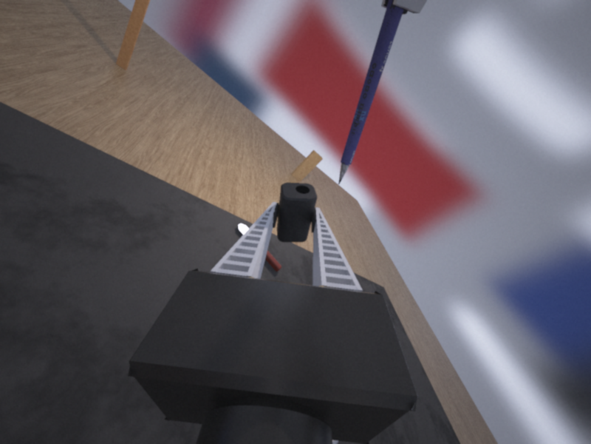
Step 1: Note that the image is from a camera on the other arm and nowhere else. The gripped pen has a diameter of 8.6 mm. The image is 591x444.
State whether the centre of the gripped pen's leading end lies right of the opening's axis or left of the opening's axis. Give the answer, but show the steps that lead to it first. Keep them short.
Leading end at (338, 184), opening at (302, 189)
Gap along the axis ≈ 8.1 mm
Pushed straight in, it lands at (336, 191)
Its miss has a component of 33.2 px right
Scale that way ≈ 1.15 px/mm
Offset = 33.2 / 1.15 = 28.9 mm
So: right
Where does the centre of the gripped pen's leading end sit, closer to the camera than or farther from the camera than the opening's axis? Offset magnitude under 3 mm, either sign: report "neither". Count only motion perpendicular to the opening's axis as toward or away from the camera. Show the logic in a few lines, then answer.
Leading end at (338, 184), opening at (302, 189)
Gap along the axis ≈ 8.1 mm
Pushed straight in, it lands at (336, 191)
Its miss has a component of 5.5 px farther from the camera
Scale that way ≈ 0.63 px/mm
Offset = 5.5 / 0.63 = 8.7 mm
So: farther
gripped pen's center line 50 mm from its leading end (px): (358, 122)
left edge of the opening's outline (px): (295, 187)
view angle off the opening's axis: 56°
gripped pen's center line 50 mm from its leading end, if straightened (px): (358, 122)
